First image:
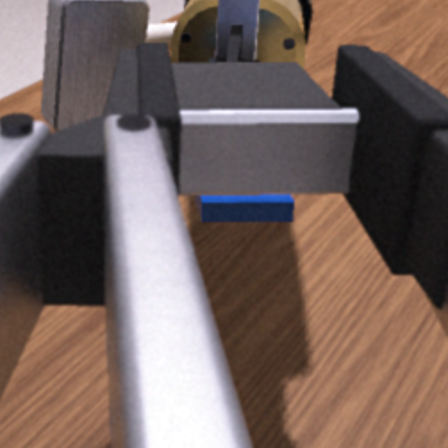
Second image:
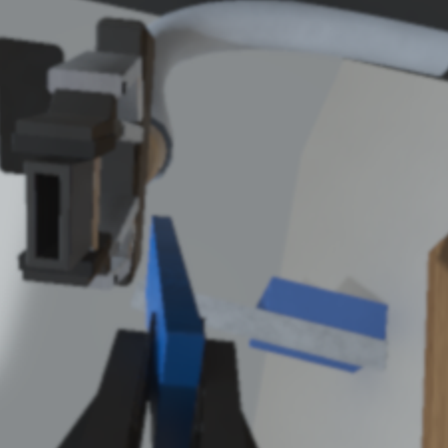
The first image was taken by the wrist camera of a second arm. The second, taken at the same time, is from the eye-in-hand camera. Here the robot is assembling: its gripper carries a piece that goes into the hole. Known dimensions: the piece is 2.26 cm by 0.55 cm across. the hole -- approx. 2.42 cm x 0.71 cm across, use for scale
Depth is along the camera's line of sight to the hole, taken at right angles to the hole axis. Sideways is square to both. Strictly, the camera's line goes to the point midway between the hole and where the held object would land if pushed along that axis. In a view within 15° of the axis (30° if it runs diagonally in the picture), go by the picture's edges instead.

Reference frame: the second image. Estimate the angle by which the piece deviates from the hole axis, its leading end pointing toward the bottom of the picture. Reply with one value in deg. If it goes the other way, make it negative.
-2.8
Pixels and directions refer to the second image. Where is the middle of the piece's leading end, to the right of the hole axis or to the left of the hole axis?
right
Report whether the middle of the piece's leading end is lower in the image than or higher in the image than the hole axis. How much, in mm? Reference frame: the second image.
lower, 10.1 mm
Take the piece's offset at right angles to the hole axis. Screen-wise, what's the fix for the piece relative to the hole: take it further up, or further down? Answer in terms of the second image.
Take it further up on the screen.
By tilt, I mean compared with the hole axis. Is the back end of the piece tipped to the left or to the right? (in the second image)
right
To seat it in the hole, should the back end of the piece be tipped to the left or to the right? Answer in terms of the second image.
left
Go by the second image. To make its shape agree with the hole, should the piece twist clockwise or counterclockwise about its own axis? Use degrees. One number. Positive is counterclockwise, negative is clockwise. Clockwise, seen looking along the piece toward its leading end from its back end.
0.3
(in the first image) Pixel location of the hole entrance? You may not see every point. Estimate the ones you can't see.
(227, 89)
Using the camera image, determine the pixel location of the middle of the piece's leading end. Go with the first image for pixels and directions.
(248, 212)
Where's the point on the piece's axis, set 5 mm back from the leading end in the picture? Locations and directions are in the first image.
(244, 203)
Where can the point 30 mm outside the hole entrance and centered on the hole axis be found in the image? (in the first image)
(206, 51)
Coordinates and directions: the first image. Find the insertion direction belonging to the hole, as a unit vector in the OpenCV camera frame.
[0.05, 0.34, -0.94]
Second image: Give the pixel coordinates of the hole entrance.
(47, 217)
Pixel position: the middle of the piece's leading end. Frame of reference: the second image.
(158, 254)
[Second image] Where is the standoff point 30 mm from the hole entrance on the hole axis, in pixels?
(8, 239)
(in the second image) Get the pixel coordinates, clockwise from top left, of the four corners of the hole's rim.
(35, 172), (60, 175), (59, 260), (35, 257)
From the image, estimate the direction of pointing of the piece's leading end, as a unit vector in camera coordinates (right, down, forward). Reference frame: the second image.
[-0.06, -0.40, 0.92]
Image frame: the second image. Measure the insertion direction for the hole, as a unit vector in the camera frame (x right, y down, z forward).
[0.06, -0.35, 0.93]
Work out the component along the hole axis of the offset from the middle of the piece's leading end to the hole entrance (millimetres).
0.9 mm
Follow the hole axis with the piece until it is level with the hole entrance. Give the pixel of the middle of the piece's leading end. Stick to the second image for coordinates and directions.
(158, 254)
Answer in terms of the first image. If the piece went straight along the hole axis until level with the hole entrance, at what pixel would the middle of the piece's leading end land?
(248, 213)
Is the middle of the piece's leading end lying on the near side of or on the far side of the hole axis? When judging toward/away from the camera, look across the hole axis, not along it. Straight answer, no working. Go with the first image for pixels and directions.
far side
